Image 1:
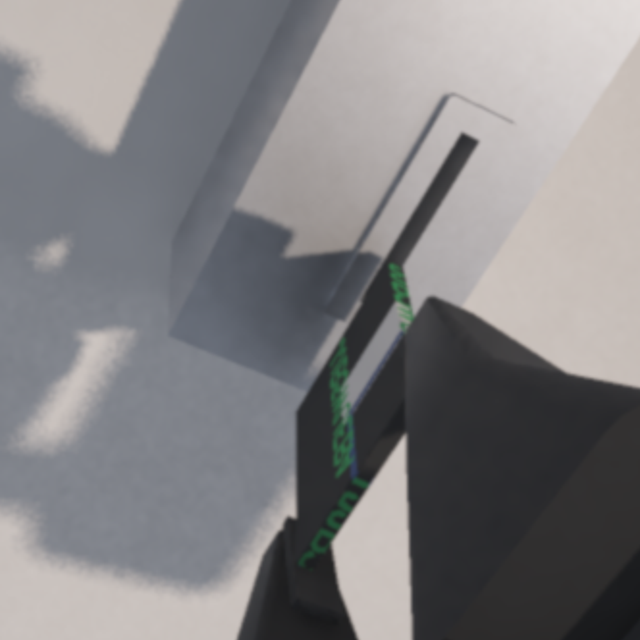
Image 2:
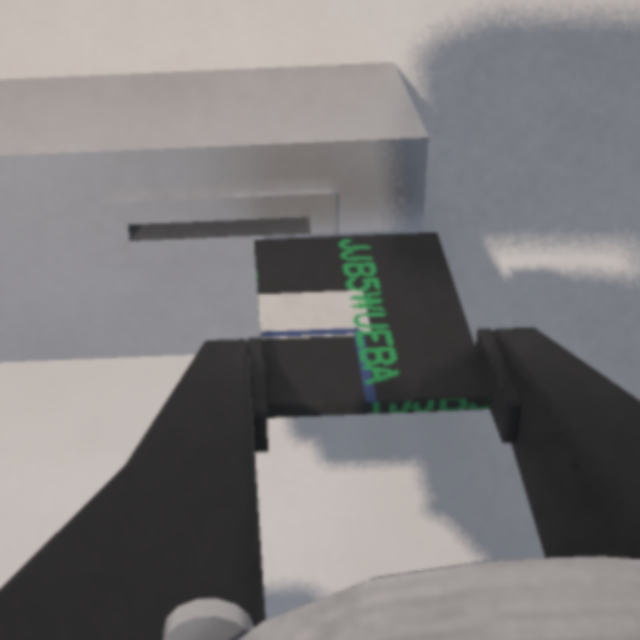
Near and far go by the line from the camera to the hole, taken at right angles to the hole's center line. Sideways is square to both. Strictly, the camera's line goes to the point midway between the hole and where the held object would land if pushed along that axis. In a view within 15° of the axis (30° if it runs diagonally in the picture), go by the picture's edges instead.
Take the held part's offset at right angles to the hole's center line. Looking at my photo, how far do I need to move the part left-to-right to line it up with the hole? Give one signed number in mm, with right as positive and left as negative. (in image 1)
+12.6 mm

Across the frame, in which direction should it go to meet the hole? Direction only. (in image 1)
right

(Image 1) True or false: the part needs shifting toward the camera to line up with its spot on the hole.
True

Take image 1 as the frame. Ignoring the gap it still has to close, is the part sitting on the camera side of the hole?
No

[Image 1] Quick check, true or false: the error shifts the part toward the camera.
False

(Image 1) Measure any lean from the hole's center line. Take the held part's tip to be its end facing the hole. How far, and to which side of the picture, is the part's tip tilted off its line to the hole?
4° to the right

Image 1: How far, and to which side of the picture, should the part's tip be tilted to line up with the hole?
4° to the left

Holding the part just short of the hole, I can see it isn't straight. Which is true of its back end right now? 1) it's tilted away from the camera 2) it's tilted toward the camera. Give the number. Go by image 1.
2
